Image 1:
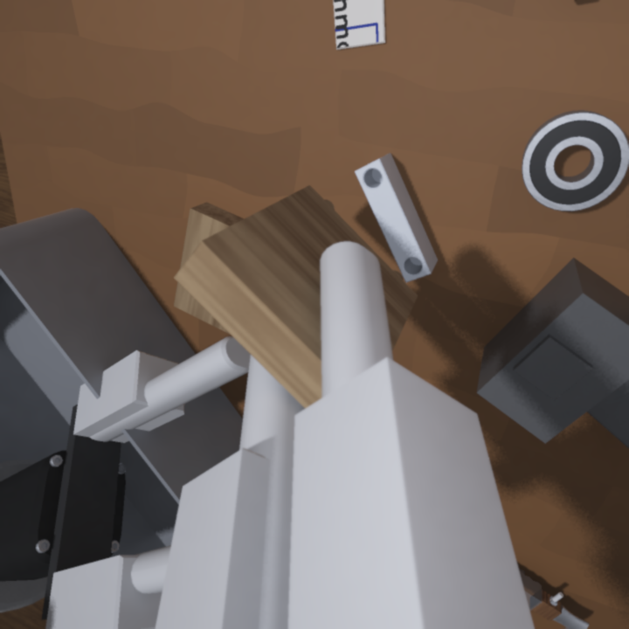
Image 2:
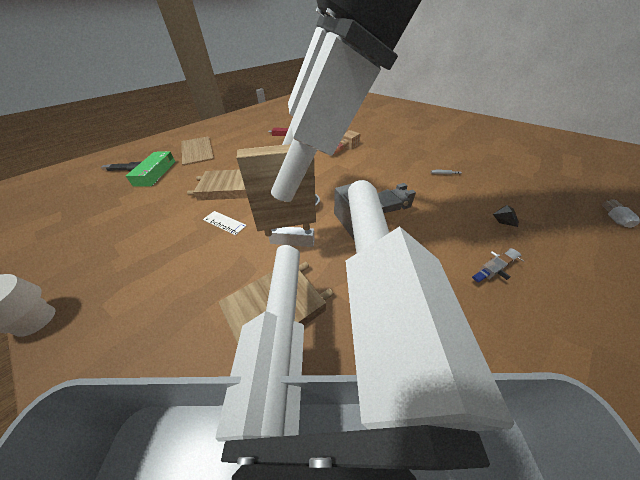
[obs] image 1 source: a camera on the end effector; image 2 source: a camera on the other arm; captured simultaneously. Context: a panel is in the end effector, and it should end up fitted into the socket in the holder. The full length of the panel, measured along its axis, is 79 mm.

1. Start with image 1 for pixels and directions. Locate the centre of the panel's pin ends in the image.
(360, 243)
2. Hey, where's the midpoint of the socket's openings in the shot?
(393, 223)
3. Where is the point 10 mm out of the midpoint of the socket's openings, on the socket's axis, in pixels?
(386, 230)
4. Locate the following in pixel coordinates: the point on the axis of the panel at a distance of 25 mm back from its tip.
(339, 265)
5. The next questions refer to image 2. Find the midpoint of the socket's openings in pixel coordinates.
(290, 230)
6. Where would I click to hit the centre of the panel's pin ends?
(287, 231)
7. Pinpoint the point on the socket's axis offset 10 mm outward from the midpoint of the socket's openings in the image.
(289, 222)
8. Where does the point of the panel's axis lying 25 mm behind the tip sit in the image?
(284, 210)
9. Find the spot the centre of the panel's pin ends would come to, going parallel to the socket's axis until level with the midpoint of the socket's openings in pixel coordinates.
(289, 238)
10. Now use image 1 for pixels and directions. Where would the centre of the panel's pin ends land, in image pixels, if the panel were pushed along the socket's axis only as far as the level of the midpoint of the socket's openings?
(367, 236)
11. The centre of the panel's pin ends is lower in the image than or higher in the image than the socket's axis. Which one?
Lower
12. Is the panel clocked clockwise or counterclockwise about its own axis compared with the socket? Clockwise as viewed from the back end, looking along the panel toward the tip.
Counterclockwise
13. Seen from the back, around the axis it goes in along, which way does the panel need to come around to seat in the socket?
Clockwise
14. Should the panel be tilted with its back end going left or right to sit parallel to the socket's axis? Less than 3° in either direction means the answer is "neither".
neither
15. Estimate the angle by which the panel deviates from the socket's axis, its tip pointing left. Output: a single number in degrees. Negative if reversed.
1
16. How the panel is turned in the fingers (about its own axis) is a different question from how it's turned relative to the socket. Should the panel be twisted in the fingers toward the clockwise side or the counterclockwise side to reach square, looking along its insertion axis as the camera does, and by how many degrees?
the clockwise side, 4 degrees
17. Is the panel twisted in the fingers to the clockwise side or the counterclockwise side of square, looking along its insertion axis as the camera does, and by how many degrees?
the counterclockwise side, 4 degrees
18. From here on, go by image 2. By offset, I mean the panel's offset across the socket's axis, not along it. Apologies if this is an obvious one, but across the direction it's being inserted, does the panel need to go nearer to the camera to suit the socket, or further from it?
further
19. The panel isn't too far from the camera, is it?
No, it isn't.
